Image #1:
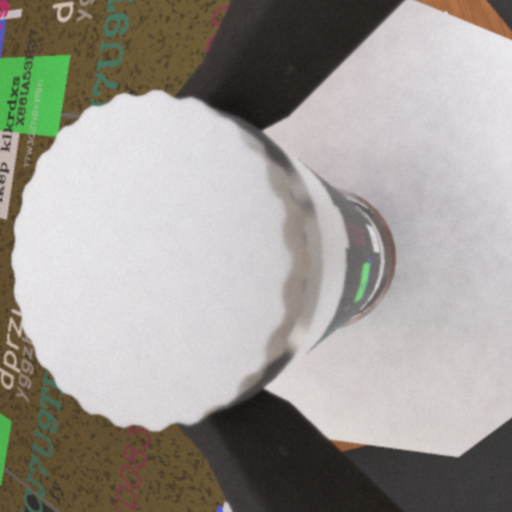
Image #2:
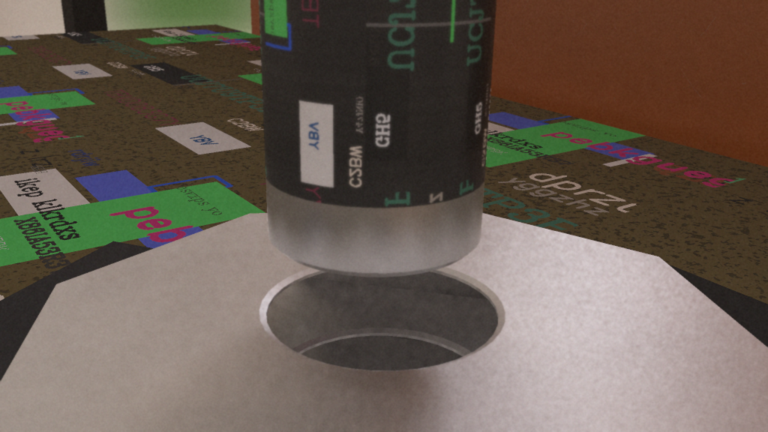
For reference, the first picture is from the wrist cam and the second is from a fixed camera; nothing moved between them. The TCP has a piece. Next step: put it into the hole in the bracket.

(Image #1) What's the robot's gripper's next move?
Shift the piece 3.5 mm left. Then guide it straight in.
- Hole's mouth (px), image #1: [311, 258]
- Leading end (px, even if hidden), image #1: [307, 259]
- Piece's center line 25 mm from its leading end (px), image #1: [293, 259]
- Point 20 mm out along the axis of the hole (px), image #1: [301, 258]
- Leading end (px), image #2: [374, 236]
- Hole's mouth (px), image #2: [382, 306]
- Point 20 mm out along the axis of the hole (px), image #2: [383, 245]
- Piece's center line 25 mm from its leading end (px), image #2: [375, 152]
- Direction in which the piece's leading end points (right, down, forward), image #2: [-0.02, 0.93, 0.36]
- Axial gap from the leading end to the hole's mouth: 23.9 mm
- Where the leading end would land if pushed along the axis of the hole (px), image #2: [373, 309]
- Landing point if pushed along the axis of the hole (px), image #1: [318, 259]

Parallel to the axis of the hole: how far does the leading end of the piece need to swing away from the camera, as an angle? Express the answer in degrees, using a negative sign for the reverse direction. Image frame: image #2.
0
